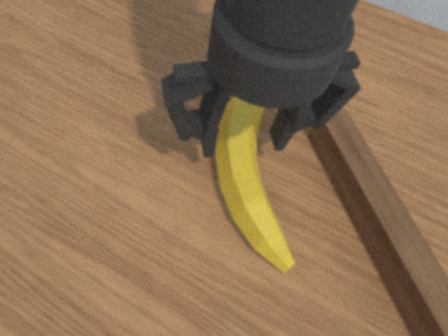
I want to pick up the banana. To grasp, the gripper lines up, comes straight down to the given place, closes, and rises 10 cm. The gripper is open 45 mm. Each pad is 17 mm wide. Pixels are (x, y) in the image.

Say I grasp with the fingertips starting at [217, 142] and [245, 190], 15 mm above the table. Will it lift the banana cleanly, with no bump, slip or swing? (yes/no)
no
